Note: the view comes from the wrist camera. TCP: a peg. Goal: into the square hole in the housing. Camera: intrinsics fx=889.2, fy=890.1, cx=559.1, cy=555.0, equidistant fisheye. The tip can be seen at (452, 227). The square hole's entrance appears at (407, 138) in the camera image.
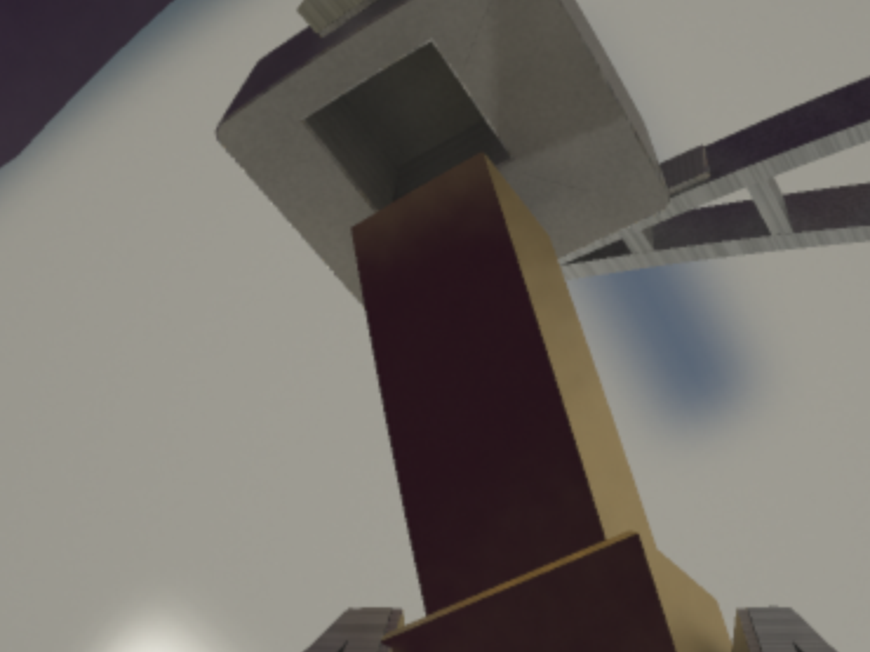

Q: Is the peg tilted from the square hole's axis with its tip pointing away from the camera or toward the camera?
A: toward

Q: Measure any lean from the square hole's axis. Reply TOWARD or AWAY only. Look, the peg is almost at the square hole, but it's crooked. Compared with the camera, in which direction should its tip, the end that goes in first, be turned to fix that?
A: AWAY

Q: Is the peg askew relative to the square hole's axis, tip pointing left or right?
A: left

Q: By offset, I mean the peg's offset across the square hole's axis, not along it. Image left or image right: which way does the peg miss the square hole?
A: Image right

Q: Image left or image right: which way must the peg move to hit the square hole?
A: Image left

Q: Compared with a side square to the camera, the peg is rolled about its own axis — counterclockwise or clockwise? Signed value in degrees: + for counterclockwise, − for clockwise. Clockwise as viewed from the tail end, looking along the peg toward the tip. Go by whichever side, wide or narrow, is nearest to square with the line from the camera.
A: 19.7

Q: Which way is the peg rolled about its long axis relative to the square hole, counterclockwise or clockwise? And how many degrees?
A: clockwise, 1.0°

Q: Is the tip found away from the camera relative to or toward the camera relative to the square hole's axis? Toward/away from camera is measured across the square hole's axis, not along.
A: away

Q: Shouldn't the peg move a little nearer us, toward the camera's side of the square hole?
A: Yes

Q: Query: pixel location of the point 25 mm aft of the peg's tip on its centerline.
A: (489, 362)

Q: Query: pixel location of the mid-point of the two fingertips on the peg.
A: (569, 645)

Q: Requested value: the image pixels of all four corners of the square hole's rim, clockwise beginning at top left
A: (303, 120), (431, 42), (511, 159), (388, 225)

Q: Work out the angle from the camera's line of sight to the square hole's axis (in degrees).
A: 25.0°

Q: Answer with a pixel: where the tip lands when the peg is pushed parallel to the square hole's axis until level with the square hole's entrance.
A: (454, 193)
